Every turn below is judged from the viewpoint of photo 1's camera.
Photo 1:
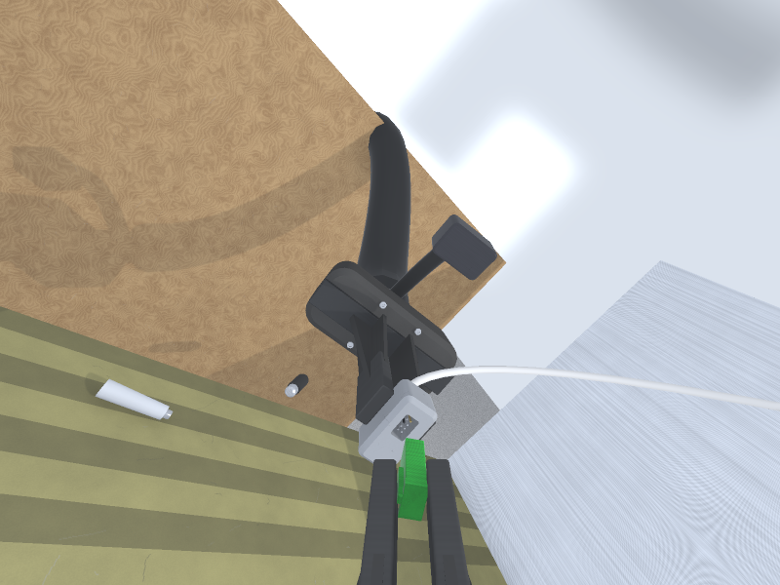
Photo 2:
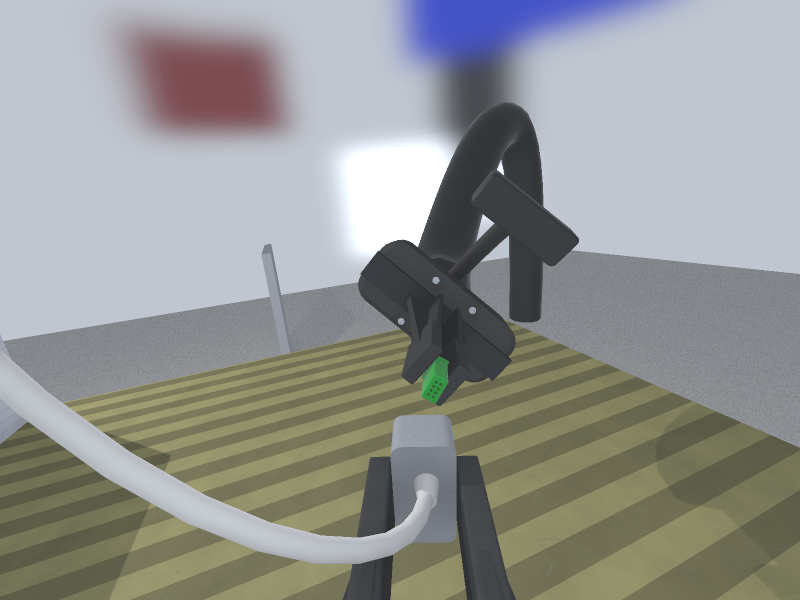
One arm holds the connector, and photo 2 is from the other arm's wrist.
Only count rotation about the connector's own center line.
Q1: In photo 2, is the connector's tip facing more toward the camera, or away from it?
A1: toward
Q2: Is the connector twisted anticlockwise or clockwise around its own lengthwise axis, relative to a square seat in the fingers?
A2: clockwise
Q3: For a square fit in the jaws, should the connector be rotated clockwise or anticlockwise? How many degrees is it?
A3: 12° anticlockwise
